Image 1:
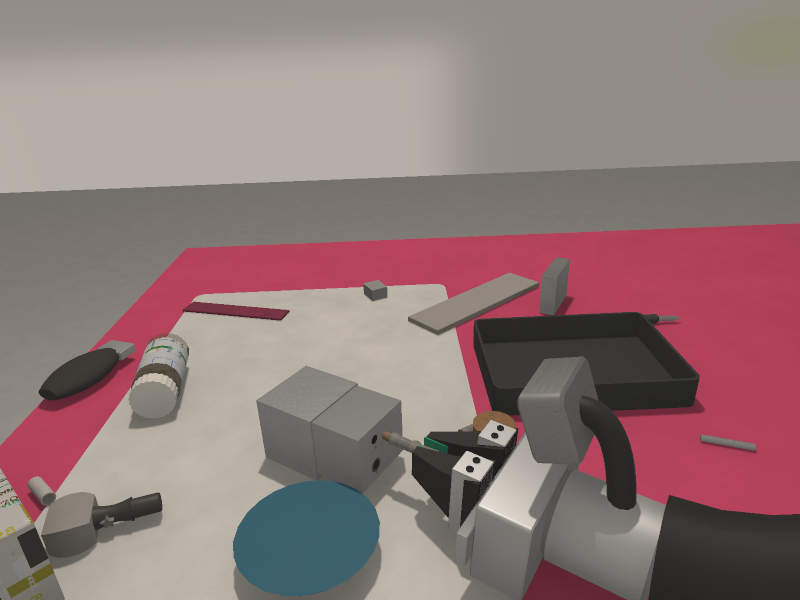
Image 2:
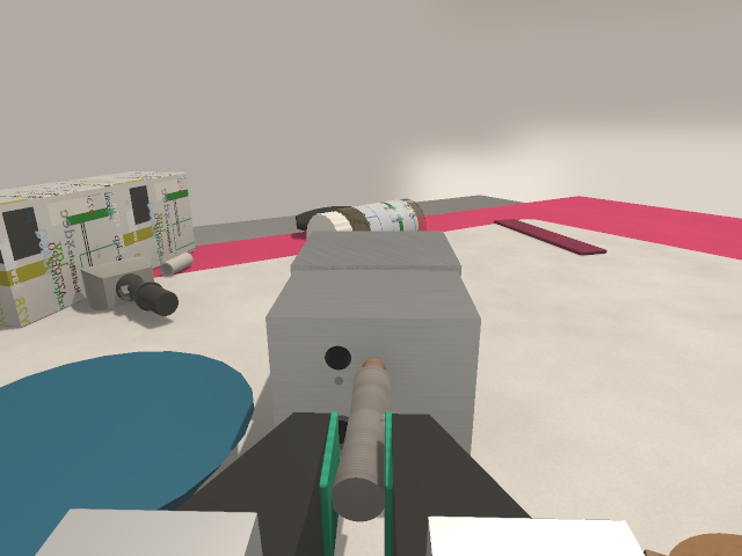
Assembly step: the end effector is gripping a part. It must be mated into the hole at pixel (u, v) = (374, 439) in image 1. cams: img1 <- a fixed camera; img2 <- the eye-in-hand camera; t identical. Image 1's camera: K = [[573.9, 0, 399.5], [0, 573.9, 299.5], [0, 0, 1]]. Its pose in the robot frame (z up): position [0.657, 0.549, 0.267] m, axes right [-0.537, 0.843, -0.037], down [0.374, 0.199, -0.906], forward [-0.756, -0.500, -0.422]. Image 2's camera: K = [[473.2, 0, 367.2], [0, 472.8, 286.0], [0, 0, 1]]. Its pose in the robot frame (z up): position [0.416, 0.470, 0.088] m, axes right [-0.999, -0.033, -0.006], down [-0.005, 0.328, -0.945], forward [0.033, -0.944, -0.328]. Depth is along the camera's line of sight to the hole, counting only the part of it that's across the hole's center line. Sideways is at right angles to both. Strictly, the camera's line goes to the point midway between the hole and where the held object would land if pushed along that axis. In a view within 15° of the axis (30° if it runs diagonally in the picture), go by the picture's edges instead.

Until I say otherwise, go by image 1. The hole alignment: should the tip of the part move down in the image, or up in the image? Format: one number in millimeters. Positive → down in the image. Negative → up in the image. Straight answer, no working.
4.6
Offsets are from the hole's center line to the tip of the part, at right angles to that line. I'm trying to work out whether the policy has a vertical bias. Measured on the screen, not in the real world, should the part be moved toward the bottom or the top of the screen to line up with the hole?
Bottom
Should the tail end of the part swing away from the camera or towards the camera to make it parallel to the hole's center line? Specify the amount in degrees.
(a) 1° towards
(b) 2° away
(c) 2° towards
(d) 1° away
b
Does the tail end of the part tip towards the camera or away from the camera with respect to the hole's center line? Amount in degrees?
Towards, 2°
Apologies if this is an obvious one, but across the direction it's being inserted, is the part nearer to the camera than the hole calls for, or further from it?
further
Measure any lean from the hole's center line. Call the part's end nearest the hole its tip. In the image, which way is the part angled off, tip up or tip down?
Tip up
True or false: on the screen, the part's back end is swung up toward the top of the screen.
False
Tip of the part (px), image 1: x=384, y=435
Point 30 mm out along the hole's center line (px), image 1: x=415, y=455
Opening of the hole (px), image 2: x=338, y=358
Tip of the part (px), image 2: x=373, y=368
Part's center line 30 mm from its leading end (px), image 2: x=363, y=456
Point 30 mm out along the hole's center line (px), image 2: x=321, y=440
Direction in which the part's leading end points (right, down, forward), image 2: [0.07, -0.33, 0.94]
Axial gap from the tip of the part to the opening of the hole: 1.8 mm
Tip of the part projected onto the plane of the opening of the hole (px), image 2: x=374, y=364
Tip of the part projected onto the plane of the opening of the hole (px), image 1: x=381, y=434
